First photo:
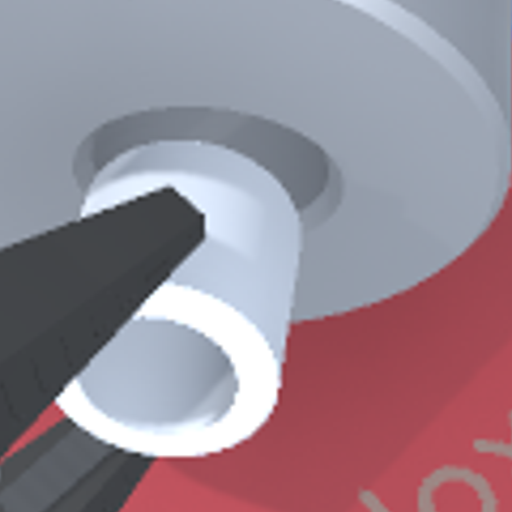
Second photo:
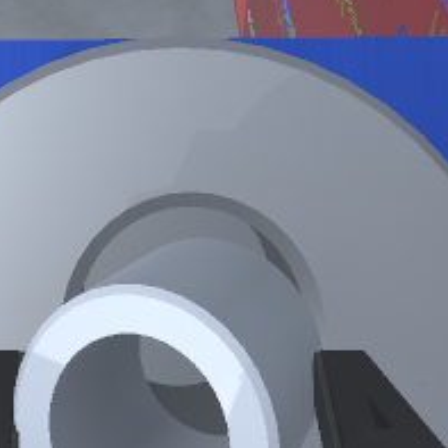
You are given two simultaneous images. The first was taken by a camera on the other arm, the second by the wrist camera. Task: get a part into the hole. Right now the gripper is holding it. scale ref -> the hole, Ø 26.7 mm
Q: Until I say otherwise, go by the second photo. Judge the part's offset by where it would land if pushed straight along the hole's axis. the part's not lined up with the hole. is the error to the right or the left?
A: to the right
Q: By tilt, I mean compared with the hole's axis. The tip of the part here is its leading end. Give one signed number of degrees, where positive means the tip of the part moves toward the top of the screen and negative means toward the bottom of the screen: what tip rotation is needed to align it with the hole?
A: -3
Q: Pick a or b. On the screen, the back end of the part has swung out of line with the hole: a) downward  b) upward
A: a
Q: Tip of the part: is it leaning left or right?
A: Right.
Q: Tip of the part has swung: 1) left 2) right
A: 2
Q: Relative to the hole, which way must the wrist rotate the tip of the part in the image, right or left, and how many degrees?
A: Left, 21 degrees
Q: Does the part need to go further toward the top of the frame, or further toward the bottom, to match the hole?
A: Further toward the top
